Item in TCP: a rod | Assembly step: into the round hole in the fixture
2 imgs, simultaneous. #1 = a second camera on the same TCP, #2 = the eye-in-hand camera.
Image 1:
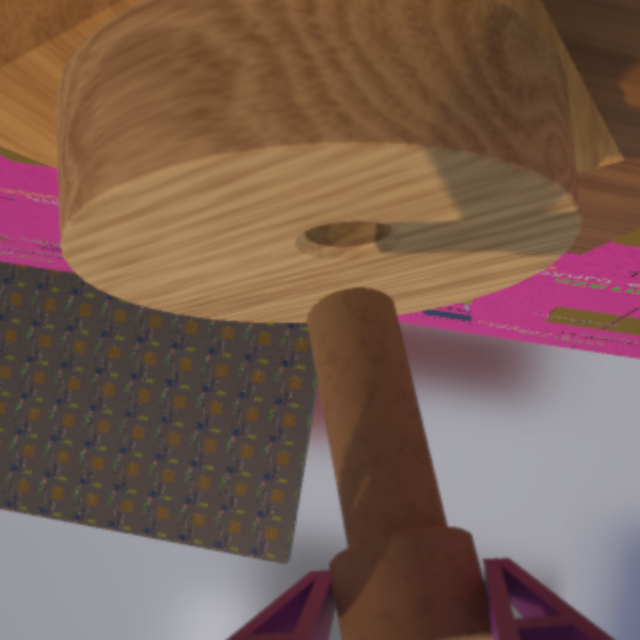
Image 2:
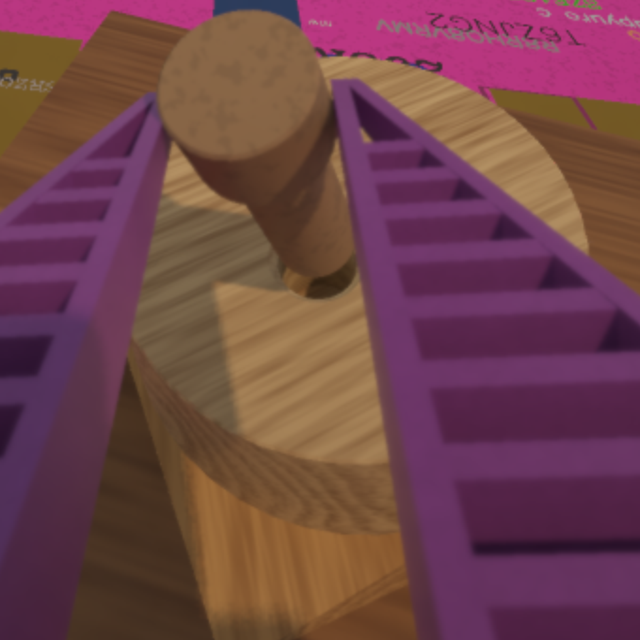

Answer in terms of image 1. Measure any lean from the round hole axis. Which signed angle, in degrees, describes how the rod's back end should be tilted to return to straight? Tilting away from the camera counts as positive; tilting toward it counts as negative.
+18.2°

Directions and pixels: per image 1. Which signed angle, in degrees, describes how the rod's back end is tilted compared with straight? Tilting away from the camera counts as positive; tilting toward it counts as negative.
-18.2°

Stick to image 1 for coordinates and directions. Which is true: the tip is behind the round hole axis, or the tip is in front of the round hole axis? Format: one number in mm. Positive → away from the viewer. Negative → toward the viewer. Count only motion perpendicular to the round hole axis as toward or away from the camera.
-6

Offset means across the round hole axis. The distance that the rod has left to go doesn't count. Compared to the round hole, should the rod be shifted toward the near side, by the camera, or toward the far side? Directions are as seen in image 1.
Toward the far side, 6 mm.

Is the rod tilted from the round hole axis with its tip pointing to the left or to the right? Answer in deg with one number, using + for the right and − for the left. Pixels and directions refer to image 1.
-6.6
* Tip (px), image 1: (350, 311)
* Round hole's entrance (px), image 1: (348, 241)
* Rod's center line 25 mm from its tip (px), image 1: (377, 441)
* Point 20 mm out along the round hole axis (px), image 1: (356, 348)
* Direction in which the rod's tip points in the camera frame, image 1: [-0.20, -0.90, 0.40]
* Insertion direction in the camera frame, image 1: [-0.08, -0.99, 0.10]
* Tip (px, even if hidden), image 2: (314, 234)
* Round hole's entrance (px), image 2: (316, 256)
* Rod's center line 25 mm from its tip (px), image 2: (287, 180)
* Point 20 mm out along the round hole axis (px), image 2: (311, 189)
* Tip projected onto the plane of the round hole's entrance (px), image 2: (318, 282)
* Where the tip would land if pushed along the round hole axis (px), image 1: (344, 230)

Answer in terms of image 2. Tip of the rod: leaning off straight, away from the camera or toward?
Away

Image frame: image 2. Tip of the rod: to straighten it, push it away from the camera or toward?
Toward

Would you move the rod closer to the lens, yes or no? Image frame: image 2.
No

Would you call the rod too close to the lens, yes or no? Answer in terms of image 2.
Yes

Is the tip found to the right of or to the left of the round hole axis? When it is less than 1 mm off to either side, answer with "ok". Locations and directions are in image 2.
ok
